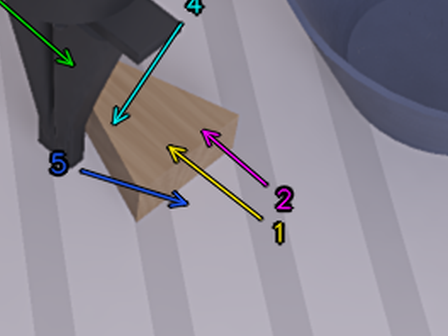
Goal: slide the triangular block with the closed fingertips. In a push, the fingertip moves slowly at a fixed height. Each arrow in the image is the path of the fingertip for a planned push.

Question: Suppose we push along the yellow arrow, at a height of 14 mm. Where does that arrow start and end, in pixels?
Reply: From [260, 218] to [169, 147]

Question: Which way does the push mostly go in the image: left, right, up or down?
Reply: left

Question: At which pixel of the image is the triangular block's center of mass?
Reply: [139, 126]

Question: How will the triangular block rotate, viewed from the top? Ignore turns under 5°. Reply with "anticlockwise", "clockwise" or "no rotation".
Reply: no rotation
